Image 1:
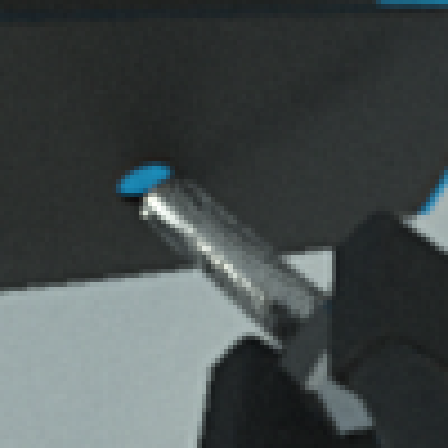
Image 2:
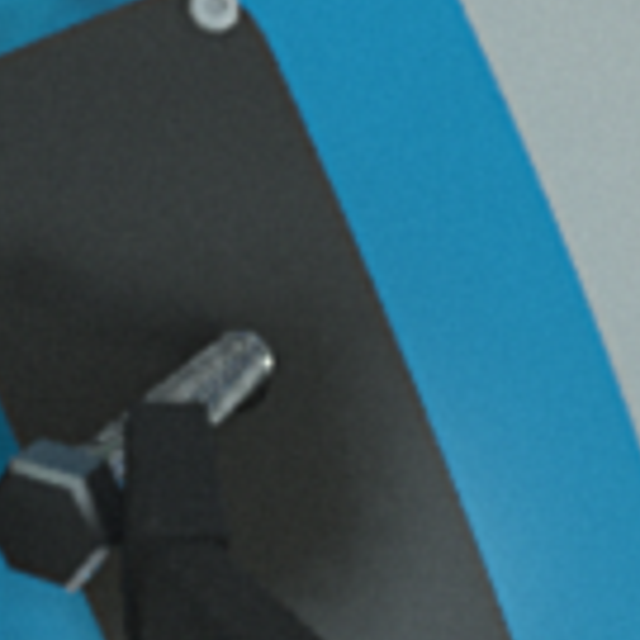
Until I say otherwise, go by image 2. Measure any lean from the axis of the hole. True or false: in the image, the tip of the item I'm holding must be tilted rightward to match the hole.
False
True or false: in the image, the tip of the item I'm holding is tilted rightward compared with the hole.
True
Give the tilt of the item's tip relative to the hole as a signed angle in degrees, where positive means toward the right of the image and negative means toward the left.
+29°
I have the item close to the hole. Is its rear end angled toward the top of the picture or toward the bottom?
Bottom
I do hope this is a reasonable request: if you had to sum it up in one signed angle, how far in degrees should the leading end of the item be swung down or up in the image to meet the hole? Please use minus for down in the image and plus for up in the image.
-13°
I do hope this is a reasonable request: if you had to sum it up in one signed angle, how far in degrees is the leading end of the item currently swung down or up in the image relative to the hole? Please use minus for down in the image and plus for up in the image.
+13°
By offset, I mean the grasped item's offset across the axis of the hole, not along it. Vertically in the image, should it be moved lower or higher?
Lower
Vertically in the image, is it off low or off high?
High
